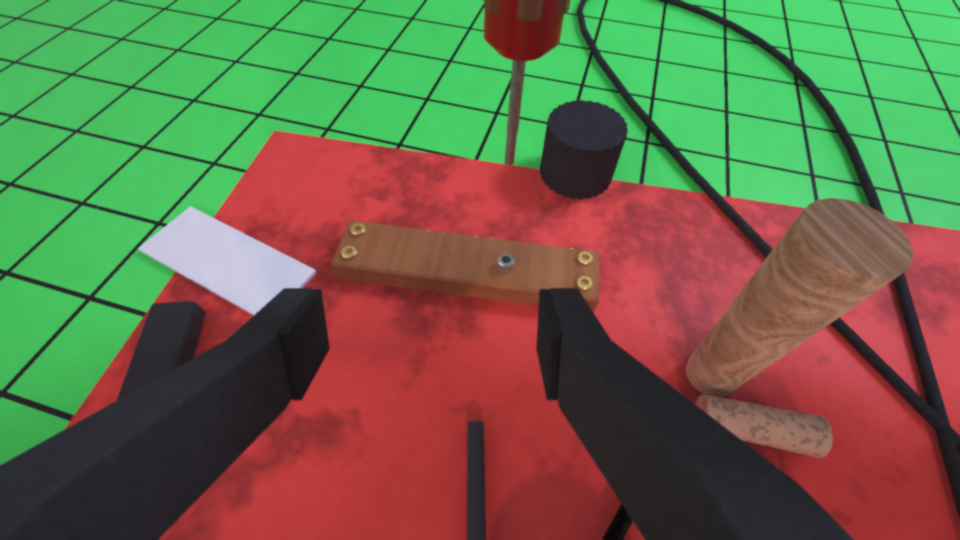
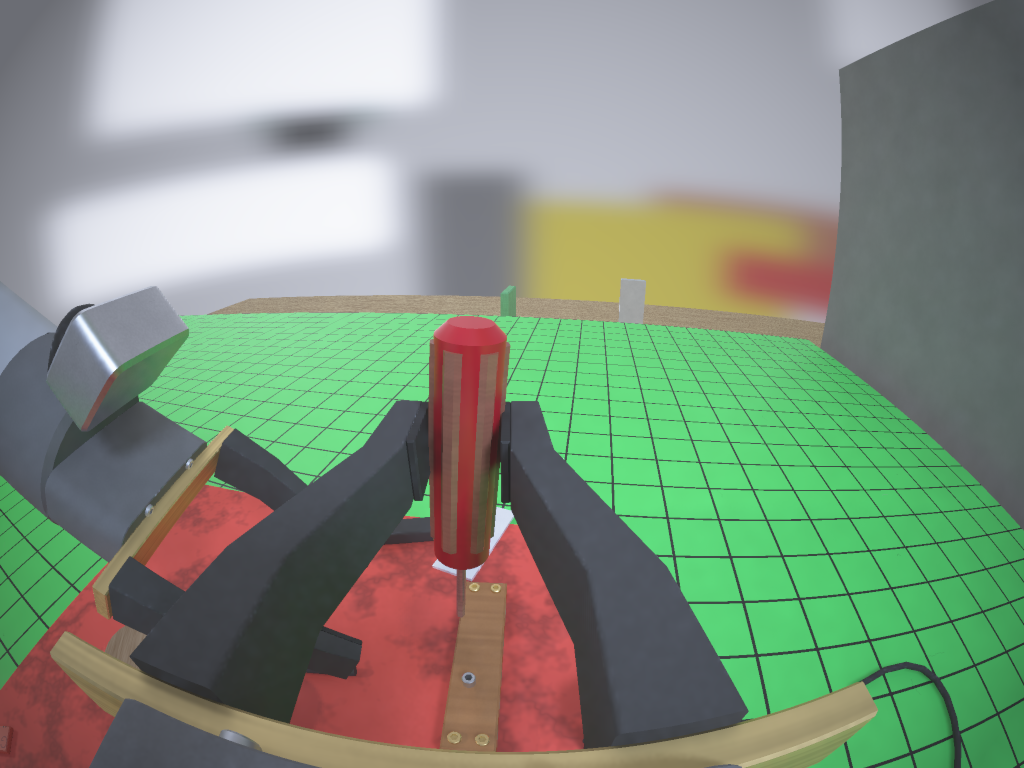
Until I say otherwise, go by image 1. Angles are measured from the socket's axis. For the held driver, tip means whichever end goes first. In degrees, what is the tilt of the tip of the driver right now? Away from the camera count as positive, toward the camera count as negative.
-5°
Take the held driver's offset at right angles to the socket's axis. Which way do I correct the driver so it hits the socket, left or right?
right
